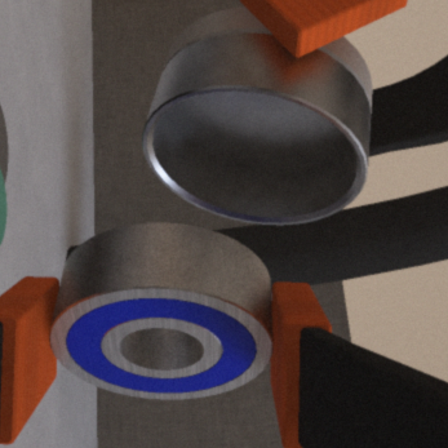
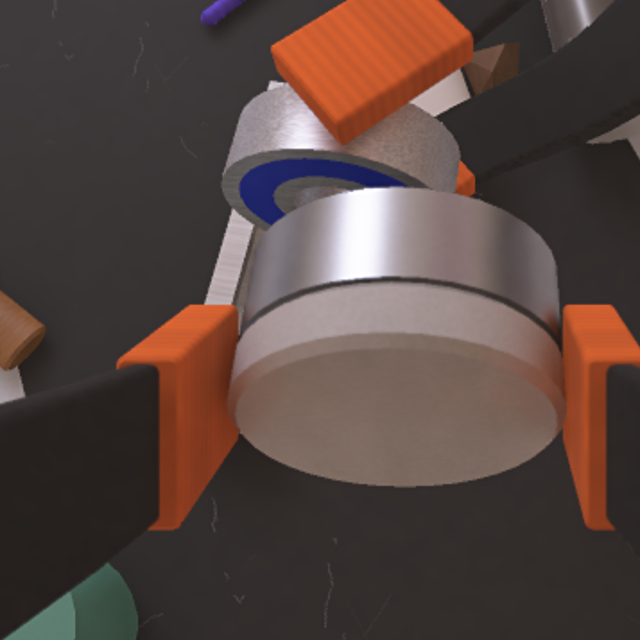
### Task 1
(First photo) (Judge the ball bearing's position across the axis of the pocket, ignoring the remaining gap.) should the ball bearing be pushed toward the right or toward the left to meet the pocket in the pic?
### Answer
toward the right

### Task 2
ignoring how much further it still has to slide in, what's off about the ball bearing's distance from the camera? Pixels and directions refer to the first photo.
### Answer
it's too far

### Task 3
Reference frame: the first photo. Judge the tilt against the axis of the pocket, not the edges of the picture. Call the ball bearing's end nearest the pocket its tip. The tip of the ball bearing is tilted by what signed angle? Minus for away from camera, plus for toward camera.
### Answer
-7.8°

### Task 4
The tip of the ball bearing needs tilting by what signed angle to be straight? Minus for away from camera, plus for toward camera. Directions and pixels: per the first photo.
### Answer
+7.8°

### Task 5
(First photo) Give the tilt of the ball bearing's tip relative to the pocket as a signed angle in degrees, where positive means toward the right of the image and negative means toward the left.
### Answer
-8.6°

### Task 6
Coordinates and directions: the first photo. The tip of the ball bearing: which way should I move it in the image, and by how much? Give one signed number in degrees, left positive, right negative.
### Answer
-8.6°
